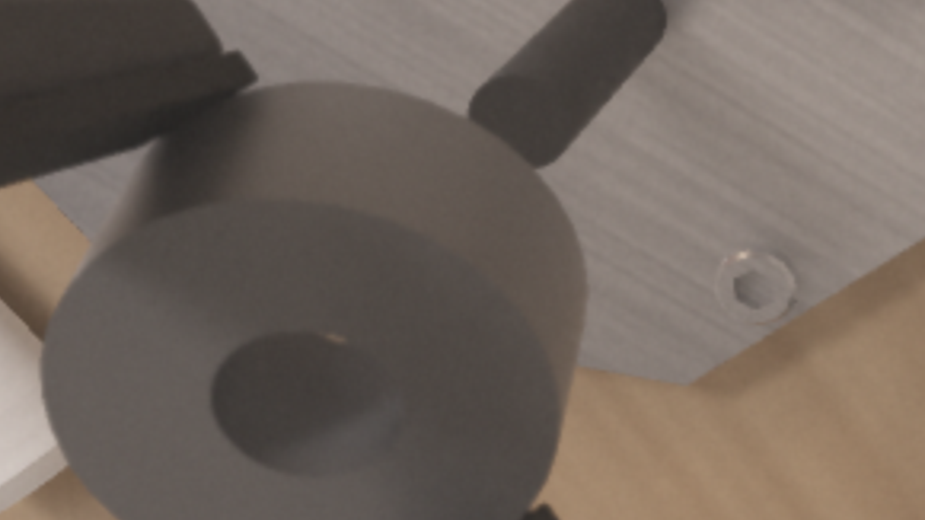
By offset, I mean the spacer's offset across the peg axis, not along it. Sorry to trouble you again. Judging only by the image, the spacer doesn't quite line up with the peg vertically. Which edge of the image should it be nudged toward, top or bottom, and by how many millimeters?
Bottom, 1 mm
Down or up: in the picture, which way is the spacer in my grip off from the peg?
up
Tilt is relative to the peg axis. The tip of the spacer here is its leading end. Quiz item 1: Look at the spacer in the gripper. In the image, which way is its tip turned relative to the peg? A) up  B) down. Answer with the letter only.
A
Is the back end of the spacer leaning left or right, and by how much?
Right, 7.3°
